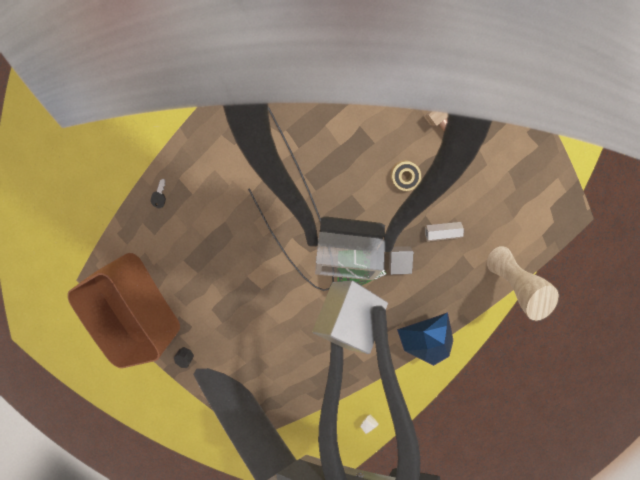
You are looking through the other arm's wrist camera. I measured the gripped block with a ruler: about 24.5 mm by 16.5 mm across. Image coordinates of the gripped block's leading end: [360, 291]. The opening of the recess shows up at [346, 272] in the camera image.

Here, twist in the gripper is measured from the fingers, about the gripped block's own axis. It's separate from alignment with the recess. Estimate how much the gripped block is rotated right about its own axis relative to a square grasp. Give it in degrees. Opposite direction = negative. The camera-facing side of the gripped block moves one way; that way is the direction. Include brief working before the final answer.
Across its leading end, its midline runs from [343, 281] to [376, 301]
Square in the fingers, that would run from [348, 281] to [370, 301]
So it's rolled about 19° left
=> -19
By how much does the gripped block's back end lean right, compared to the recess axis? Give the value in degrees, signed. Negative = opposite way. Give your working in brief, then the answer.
Leading end at [360, 291]
20 mm back along its center line: [346, 329]
If it were straight, that would be at [357, 332]
The difference has a component of 11.0 px left
At about 2.08 px/mm, that's 11.0 / 2.08 = 5.3 mm
Its back end leans asin(5.3 / 20) = 15° that way, so its leading end points right
=> -15
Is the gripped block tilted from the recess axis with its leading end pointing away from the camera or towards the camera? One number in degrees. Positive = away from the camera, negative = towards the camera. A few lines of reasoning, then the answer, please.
If it were straight, the gripped block would be seen about 80° from end-on
It's seen about 74° from end-on
Its back end leans 80 - 74 = 6° towards the camera, so its leading end points away from the camera
=> +6
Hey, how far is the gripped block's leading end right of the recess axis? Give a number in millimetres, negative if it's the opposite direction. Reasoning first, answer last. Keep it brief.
Leading end at [360, 291], recess at [346, 272]
Gap along the axis ≈ 9.0 mm
Pushed straight in, it lands at [361, 274]
Its miss has a component of 14.9 px right
Scale that way ≈ 2.0 px/mm
Offset = 14.9 / 2.0 = 7.4 mm
=> +7.4
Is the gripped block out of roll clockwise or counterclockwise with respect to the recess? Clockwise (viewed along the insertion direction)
clockwise
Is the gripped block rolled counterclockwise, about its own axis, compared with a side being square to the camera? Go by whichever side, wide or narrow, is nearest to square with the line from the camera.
no
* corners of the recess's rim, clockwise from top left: [322, 265], [375, 271], [369, 278], [320, 273]
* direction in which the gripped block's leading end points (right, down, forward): [0.37, -0.85, 0.38]
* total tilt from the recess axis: 17 degrees
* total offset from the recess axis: 7.5 mm
